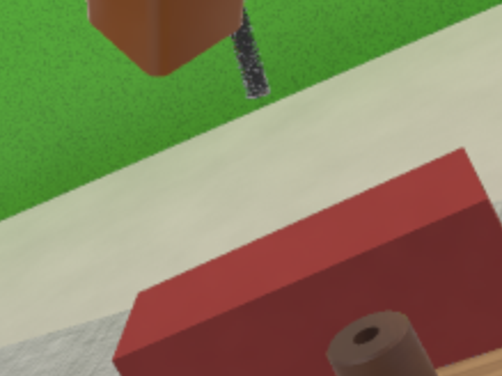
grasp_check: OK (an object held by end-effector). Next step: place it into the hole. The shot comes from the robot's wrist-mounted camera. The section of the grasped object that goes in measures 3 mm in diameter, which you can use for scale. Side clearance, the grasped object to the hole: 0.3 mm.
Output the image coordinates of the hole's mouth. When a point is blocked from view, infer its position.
[366, 335]
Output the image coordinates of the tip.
[259, 95]
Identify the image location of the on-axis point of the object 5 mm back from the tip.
[247, 53]
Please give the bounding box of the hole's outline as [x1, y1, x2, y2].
[352, 326, 379, 344]
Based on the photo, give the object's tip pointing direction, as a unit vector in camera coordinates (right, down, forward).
[0.29, 0.94, 0.20]
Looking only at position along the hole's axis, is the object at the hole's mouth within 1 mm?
No
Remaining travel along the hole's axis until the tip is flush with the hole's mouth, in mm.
33.4 mm
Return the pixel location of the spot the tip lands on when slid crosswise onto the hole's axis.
[239, 102]
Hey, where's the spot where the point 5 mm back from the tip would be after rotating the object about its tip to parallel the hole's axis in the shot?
[238, 57]
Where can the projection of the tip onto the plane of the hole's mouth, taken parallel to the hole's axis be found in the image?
[386, 333]
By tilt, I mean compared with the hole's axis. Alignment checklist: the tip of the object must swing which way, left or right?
right
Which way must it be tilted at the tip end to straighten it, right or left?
right
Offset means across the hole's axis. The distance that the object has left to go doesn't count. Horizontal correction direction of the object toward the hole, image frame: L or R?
L
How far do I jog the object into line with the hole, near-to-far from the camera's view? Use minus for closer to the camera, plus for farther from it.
+1.9 mm
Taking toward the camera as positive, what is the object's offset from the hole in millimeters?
1.9 mm
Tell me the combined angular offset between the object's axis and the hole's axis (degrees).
12
